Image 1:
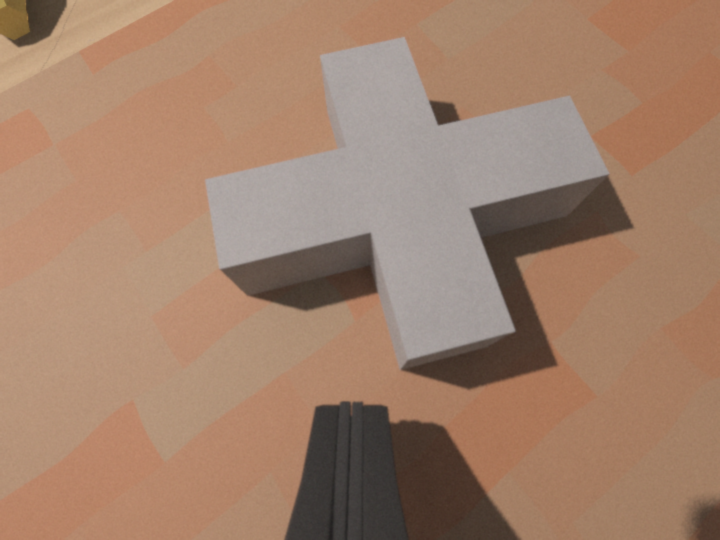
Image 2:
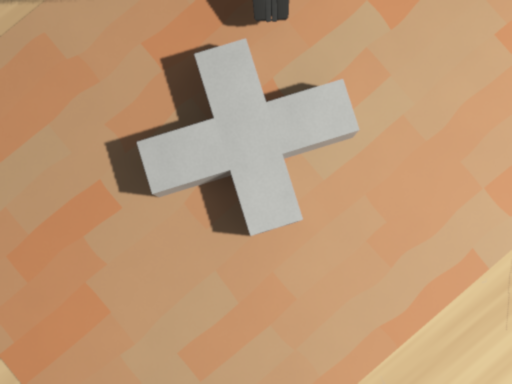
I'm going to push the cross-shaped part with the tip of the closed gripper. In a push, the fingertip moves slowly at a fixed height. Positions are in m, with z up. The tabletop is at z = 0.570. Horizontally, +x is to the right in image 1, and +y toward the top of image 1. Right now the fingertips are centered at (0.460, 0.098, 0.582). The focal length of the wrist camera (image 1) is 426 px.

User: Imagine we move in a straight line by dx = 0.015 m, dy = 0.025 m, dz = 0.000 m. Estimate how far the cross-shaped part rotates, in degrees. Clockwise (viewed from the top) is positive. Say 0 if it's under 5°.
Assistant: -15

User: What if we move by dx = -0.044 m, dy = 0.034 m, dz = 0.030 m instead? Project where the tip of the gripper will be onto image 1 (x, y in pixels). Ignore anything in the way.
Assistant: (82, 208)
